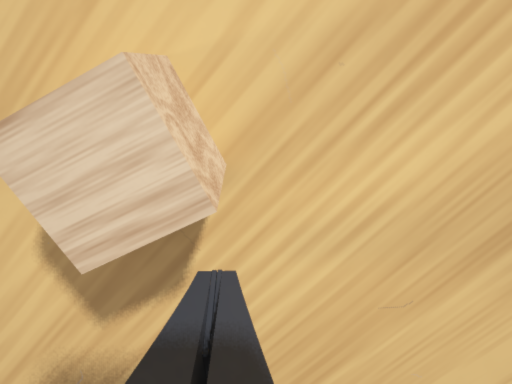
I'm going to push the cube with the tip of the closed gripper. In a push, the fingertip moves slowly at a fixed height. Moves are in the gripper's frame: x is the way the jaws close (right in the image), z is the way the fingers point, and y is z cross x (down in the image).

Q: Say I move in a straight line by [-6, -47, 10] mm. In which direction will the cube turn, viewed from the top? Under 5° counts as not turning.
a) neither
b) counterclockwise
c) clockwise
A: b
